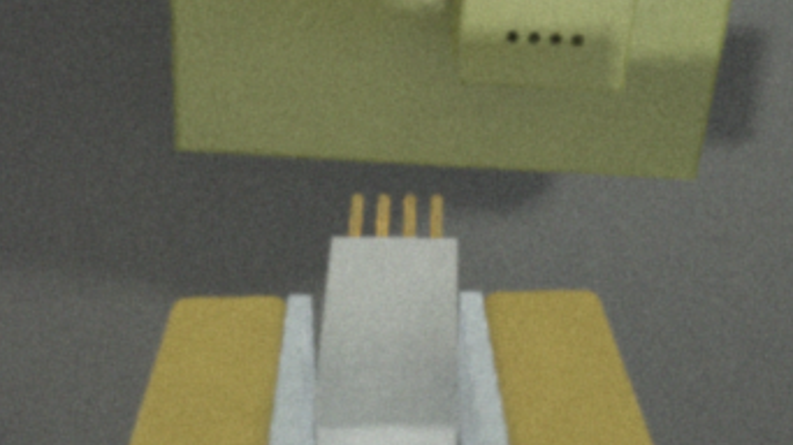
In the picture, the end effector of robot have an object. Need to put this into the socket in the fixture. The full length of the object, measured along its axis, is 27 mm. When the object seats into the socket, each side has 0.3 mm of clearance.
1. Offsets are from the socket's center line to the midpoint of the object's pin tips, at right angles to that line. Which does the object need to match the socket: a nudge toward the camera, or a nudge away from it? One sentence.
It needs a nudge toward the camera.
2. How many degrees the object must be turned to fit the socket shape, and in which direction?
4.1° clockwise
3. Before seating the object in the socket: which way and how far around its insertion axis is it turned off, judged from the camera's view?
counterclockwise 4.1°
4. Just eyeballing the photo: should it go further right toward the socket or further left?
It should go further right.
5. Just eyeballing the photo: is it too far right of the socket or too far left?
It's too far left.
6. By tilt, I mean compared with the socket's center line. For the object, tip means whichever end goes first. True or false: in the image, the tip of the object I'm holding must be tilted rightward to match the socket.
False
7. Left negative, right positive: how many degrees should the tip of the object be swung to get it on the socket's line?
-5.0°
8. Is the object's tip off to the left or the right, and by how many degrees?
The right, 5.0°
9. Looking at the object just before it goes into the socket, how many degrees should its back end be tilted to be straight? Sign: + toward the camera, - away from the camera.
+16.4°
